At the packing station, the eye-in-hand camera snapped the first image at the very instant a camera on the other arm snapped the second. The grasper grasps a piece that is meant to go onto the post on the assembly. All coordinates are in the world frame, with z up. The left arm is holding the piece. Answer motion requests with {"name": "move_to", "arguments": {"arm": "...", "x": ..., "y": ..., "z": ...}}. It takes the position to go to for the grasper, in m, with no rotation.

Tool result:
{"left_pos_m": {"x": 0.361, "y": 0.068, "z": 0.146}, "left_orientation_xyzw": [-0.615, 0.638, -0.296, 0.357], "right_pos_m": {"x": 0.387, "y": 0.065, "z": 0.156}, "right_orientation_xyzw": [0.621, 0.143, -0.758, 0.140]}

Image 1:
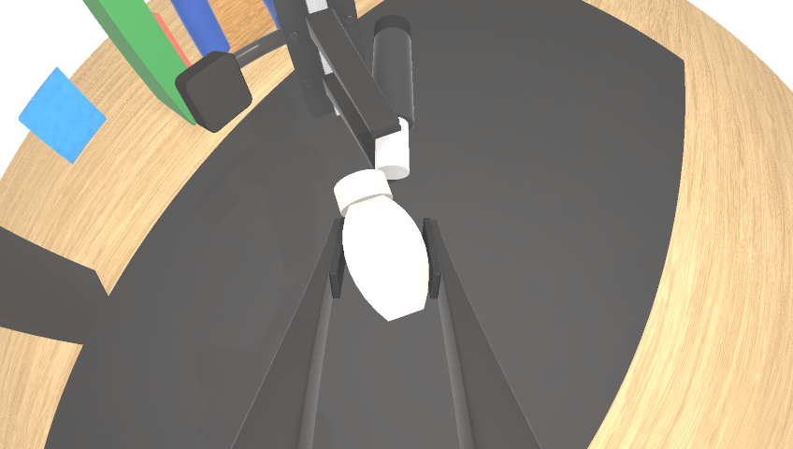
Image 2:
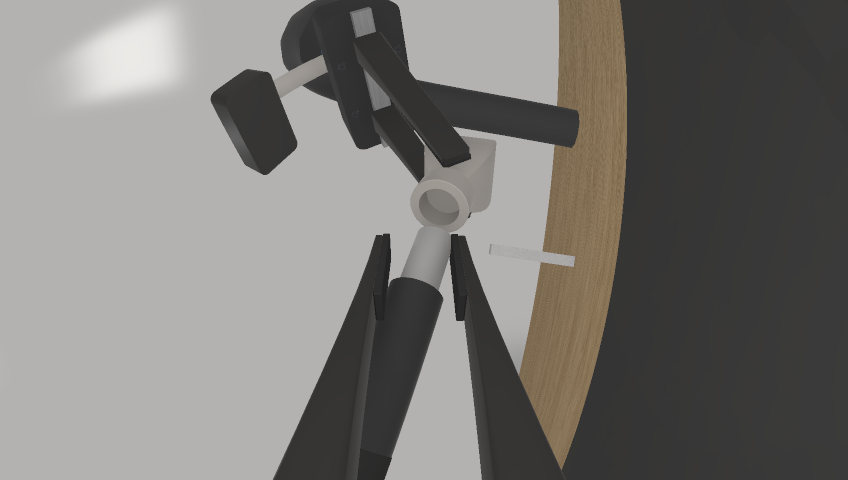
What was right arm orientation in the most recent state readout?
[0.621, 0.143, -0.758, 0.140]
